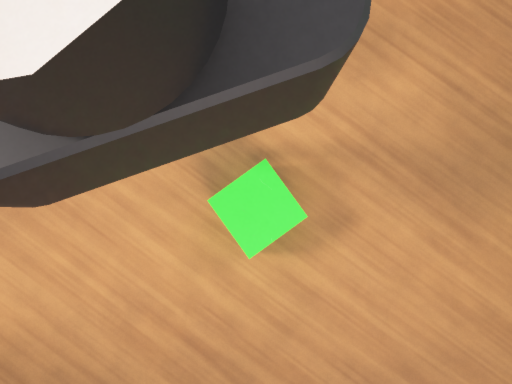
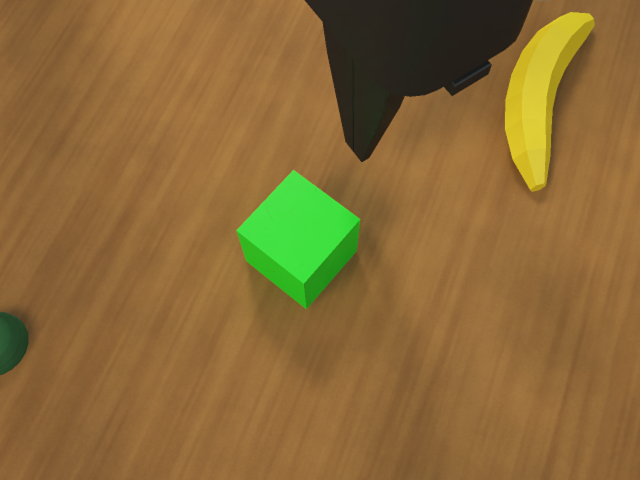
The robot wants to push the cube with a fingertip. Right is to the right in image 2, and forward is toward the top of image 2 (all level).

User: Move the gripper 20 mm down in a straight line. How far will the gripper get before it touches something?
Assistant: All the way
